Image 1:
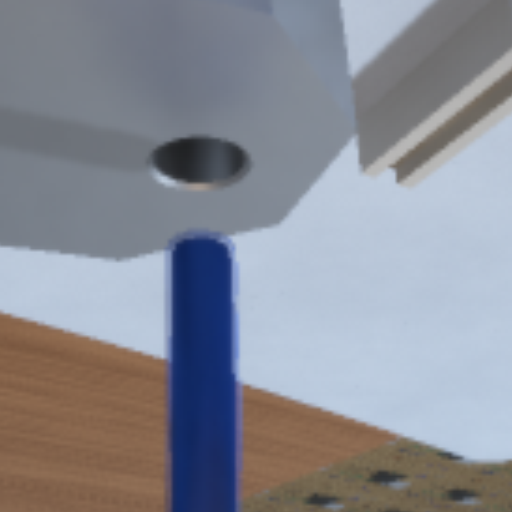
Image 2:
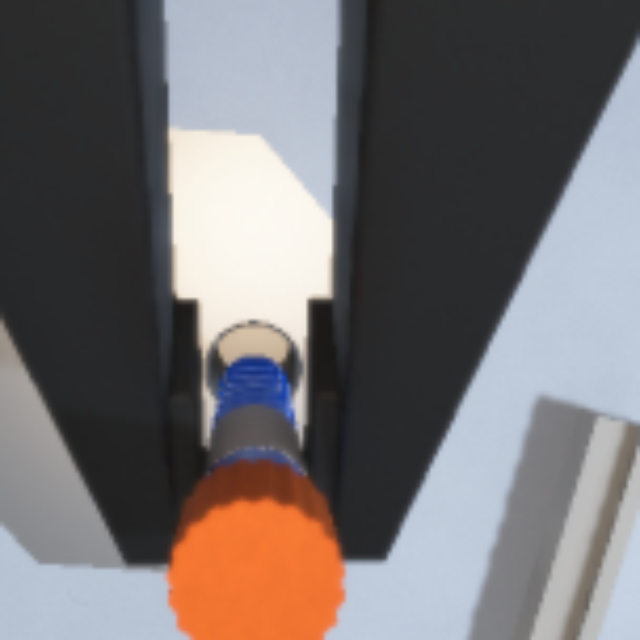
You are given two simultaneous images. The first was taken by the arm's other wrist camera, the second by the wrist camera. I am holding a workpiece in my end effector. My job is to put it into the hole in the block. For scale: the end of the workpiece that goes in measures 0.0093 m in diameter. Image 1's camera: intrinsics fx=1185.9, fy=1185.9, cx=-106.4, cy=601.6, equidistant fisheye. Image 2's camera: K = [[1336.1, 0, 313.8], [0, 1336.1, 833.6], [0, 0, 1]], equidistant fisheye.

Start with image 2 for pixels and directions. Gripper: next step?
It's lined up and straight, so slide it straight in.
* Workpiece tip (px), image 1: x=200, y=244
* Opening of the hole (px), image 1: x=199, y=164
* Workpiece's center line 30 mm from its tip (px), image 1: x=204, y=462
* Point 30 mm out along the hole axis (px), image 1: x=205, y=370
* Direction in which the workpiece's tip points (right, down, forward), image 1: [0.07, -0.98, 0.17]
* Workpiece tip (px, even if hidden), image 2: x=253, y=387
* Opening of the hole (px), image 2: x=253, y=369
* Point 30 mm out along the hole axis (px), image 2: x=253, y=397
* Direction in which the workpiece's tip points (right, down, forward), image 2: [-0.04, -0.45, 0.89]
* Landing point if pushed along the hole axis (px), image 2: x=253, y=377
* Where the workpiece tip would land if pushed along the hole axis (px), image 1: x=197, y=169

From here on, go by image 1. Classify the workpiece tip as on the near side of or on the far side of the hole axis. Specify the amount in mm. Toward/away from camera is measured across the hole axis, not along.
Far side, 1.1 mm

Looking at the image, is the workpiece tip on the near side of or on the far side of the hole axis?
Far side
